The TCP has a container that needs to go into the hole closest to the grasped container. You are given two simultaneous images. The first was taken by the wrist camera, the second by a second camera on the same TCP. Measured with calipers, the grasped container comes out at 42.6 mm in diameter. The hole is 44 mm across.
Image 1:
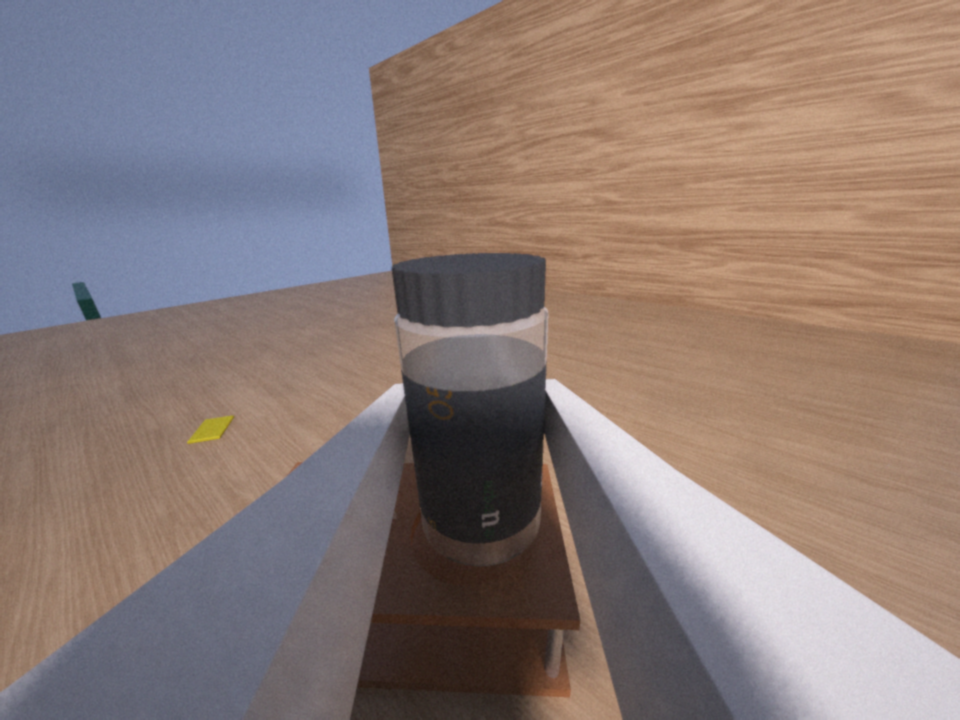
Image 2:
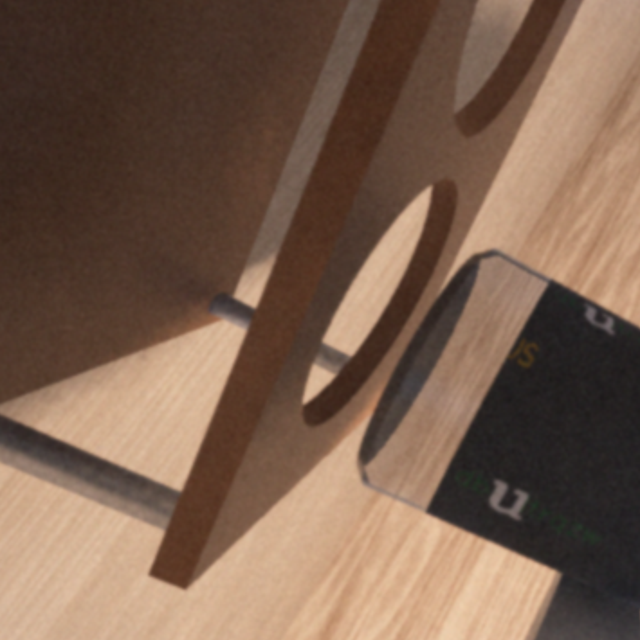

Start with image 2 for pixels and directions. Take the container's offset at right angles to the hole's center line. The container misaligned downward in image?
Yes
